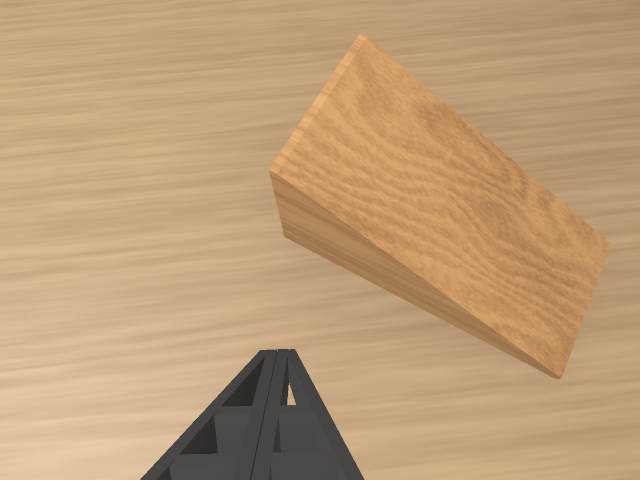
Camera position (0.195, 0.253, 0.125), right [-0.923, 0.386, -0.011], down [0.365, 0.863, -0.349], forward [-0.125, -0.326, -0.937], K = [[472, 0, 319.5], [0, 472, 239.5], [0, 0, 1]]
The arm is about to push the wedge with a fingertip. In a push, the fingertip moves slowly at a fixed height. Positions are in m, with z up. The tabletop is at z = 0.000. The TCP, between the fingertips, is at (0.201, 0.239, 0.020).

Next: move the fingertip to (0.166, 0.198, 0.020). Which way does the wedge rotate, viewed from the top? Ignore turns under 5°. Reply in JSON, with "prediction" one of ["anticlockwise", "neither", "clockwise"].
{"prediction": "clockwise"}

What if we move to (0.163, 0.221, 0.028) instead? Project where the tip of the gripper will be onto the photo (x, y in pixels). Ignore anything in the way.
(399, 215)

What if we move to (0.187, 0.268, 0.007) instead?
(385, 466)

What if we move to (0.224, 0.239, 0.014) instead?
(183, 405)
